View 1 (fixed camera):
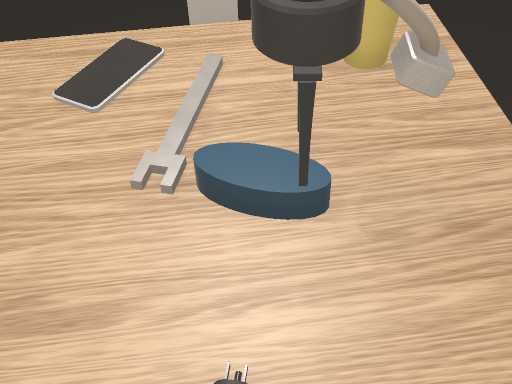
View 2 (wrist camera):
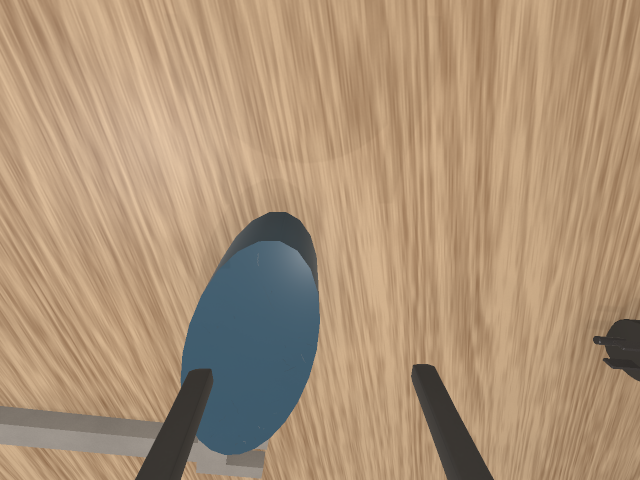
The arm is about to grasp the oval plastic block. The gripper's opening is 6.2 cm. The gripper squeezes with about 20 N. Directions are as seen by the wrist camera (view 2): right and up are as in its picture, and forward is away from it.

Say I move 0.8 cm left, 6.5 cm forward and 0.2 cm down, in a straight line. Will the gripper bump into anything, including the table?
Yes.

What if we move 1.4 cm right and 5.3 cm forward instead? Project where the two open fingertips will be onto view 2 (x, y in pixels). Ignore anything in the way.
(279, 328) and (409, 326)

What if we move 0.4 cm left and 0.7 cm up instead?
(200, 351) and (399, 347)

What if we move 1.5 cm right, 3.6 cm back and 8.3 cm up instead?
(226, 29) and (537, 31)

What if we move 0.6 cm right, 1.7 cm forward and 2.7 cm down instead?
(244, 431) and (414, 426)
